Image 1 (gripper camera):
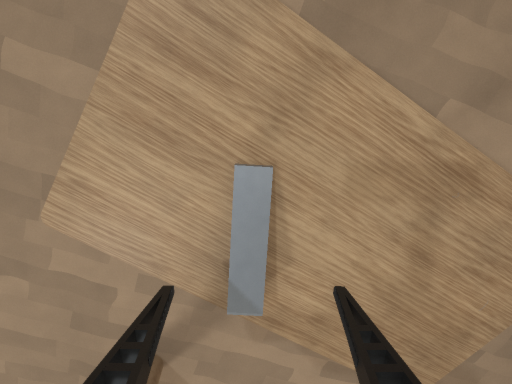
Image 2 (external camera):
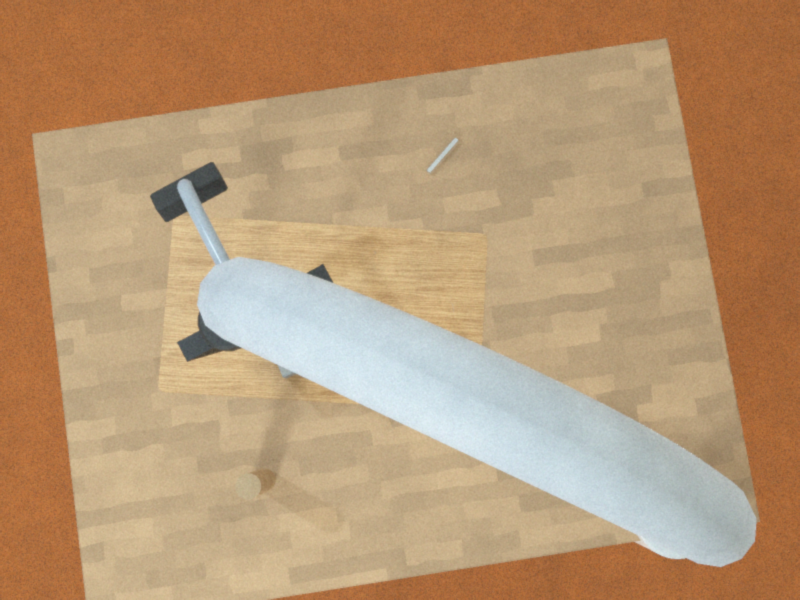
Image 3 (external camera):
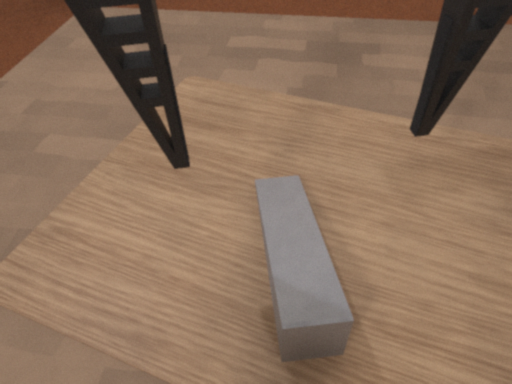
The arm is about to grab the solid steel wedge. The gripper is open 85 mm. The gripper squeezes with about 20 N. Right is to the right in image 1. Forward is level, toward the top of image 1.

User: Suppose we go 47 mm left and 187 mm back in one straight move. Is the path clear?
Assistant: No.
